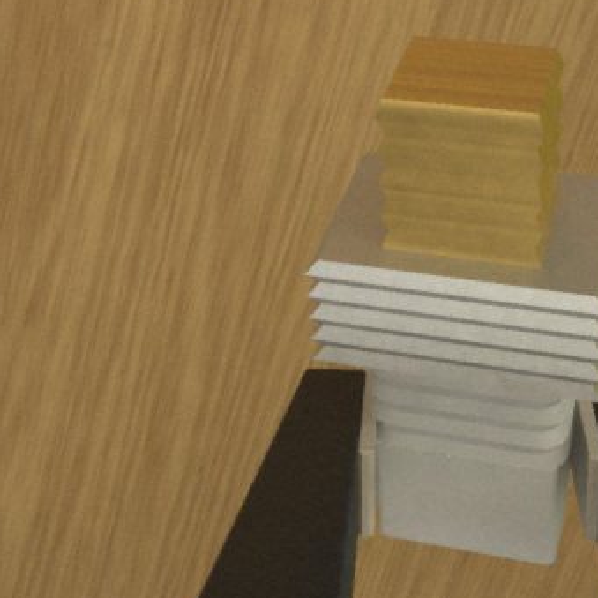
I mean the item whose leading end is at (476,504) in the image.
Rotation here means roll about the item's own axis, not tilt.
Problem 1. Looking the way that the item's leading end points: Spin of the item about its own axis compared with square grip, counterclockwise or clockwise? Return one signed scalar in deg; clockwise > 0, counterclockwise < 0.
13
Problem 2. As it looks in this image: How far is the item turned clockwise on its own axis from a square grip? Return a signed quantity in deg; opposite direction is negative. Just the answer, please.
13
